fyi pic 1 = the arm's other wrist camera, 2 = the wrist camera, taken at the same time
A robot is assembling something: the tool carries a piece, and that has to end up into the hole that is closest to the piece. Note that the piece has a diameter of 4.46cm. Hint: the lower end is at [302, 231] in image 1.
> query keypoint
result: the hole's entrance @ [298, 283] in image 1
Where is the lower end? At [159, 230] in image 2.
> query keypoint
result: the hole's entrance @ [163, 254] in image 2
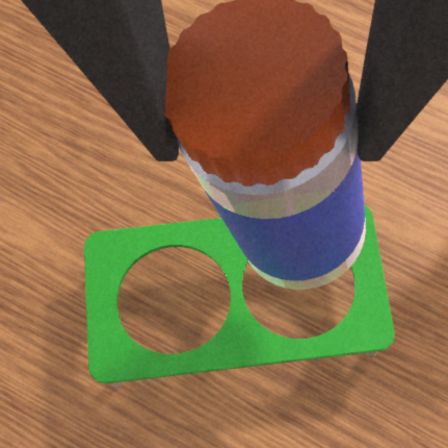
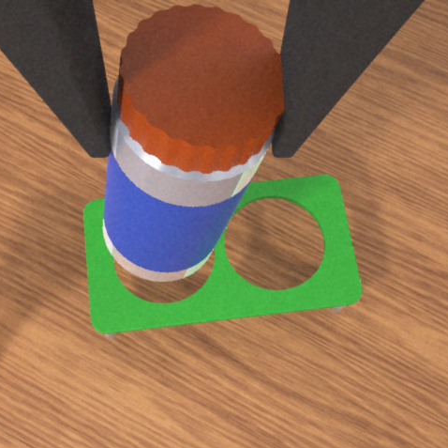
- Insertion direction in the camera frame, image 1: [0.00, 0.30, 0.95]
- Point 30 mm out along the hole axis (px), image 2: [160, 229]
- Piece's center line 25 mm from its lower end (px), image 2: [168, 201]
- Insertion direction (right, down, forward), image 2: [0.00, 0.30, 0.95]
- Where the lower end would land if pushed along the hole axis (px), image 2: [164, 265]
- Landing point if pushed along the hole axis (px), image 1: [297, 271]
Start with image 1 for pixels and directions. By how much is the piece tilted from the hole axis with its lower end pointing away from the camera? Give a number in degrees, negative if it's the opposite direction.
3.2
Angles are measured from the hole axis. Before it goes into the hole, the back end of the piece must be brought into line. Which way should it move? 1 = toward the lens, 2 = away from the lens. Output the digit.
2
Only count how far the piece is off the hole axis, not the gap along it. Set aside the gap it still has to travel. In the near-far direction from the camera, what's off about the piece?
It's too far from the camera.
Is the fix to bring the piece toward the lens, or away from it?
Toward the lens, 5.2 mm.
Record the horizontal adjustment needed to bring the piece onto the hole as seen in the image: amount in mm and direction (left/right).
1.0 mm right
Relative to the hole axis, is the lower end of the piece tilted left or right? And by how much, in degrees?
9.5 degrees right
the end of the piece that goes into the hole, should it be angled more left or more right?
left
